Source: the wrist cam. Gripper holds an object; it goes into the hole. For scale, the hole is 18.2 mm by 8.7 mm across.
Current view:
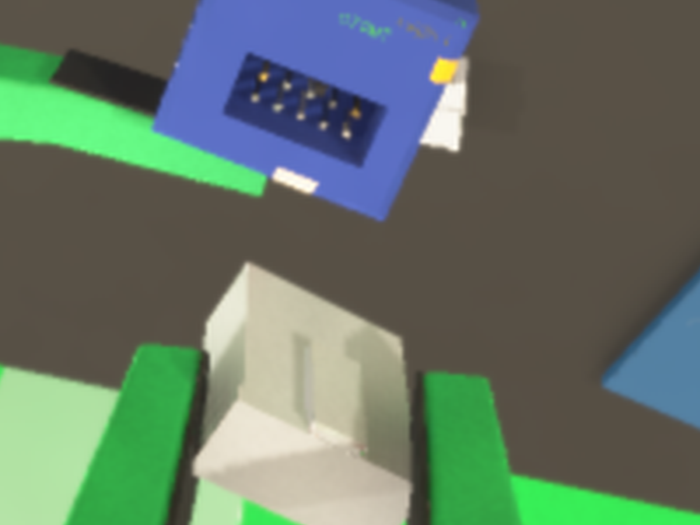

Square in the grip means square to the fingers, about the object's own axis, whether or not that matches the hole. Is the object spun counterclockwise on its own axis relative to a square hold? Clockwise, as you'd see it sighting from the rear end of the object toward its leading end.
No
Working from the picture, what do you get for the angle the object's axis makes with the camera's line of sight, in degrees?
36°
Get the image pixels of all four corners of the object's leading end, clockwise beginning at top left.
[247, 260], [400, 336], [357, 394], [206, 321]
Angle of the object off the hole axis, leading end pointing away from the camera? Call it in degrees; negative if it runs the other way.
-4
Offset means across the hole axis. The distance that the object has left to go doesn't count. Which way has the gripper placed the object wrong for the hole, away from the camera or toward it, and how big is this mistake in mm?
Away from the camera, 11 mm.
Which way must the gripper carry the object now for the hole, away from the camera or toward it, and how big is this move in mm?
Toward the camera, 11 mm.
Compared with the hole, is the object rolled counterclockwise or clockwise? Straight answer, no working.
Clockwise
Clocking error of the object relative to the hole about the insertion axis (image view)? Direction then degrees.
CW 9 deg
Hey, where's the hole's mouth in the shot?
[304, 110]
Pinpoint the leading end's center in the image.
[303, 329]
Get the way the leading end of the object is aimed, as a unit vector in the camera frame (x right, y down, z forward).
[0.01, -0.38, 0.92]
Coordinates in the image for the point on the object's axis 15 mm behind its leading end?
[306, 425]
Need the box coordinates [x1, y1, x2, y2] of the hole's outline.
[221, 51, 389, 168]
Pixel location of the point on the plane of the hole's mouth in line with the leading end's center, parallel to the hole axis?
[317, 194]
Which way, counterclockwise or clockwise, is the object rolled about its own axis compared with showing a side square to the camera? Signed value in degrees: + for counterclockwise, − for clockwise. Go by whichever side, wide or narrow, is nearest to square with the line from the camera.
-32
